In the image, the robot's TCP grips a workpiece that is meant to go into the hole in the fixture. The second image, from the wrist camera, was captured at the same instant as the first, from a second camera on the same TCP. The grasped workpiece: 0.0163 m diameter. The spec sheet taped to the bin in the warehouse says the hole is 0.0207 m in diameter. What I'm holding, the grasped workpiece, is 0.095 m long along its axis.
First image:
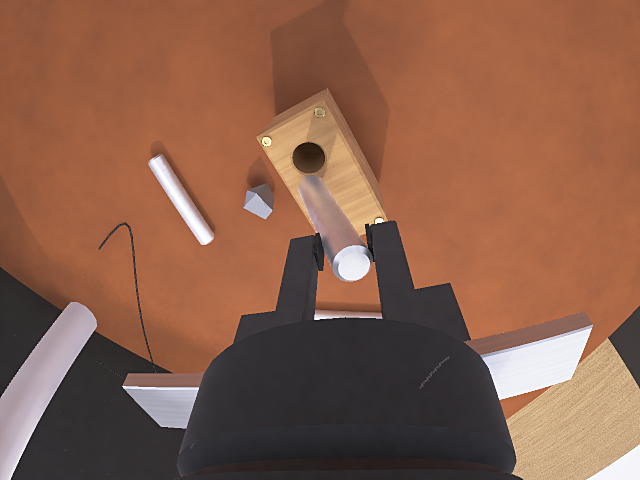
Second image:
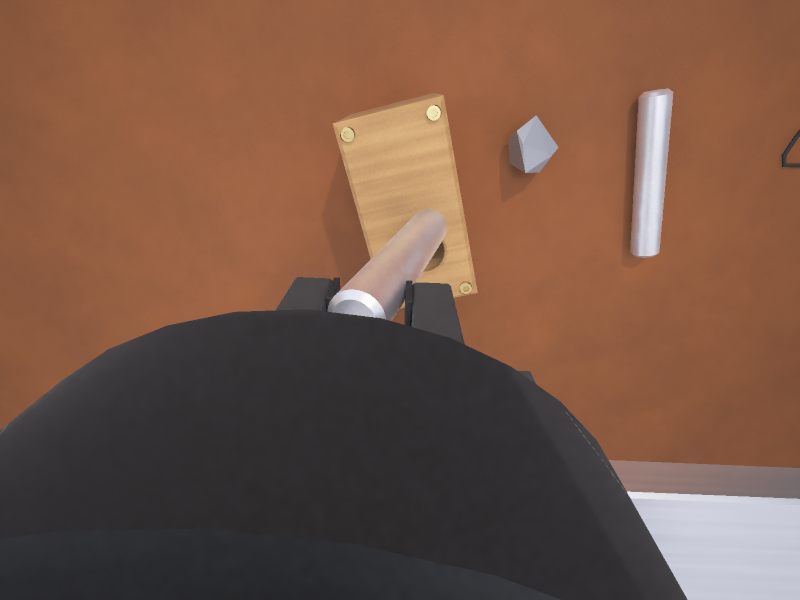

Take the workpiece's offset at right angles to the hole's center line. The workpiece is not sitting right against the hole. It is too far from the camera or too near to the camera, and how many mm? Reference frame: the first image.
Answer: Too far from the camera, by 15 mm.

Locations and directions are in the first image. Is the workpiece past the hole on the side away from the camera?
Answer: Yes

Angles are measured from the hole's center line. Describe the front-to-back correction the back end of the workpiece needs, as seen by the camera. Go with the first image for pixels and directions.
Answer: Leaning away from the camera

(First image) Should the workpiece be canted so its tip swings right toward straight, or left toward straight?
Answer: Right

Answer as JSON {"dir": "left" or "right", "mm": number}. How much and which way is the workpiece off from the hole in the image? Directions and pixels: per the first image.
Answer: {"dir": "right", "mm": 6}

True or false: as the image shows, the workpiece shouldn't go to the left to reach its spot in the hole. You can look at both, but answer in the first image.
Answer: False
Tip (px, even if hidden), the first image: (310, 186)
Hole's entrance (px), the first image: (308, 158)
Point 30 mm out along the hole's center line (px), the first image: (303, 174)
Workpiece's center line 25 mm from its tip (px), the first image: (318, 200)
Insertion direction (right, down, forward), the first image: [0.05, -0.50, 0.86]
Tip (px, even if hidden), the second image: (430, 226)
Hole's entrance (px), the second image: (423, 252)
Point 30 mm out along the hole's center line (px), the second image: (425, 277)
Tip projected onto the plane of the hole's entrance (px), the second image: (429, 221)
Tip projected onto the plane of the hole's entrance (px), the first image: (311, 182)
